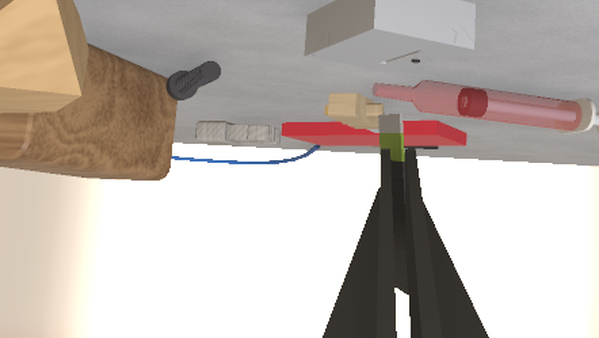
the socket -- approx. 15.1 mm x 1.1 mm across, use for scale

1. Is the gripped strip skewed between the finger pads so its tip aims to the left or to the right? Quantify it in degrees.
Left, 3°
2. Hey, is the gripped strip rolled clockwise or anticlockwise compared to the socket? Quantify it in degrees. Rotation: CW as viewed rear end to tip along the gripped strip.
Anticlockwise, 13°
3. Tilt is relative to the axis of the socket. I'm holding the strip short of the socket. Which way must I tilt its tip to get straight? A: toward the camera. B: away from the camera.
B
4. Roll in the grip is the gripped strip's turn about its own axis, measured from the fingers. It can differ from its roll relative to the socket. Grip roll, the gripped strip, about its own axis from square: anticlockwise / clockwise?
Clockwise
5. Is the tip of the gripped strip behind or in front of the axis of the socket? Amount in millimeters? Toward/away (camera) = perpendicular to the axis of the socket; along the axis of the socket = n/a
Behind, 2 mm
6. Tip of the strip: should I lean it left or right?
Right.
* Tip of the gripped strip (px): [389, 114]
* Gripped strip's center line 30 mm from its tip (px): [397, 252]
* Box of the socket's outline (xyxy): [381, 51, 423, 63]
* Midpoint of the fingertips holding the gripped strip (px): [396, 178]
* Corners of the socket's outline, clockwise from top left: [381, 62], [418, 51], [423, 51], [385, 63]
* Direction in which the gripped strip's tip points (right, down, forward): [-0.05, -1.00, 0.03]
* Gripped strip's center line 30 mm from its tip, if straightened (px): [382, 254]
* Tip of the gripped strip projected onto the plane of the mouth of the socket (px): [392, 58]
